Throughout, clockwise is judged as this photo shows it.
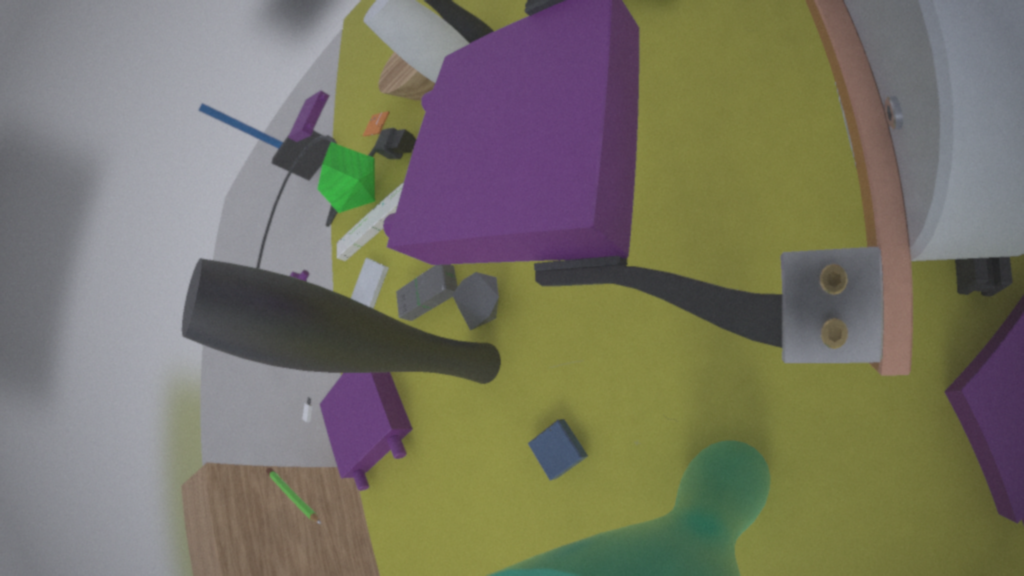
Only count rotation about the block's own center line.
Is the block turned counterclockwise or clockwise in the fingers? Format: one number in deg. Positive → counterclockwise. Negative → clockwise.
-14
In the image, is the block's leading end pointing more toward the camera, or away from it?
away
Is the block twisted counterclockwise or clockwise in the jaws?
clockwise
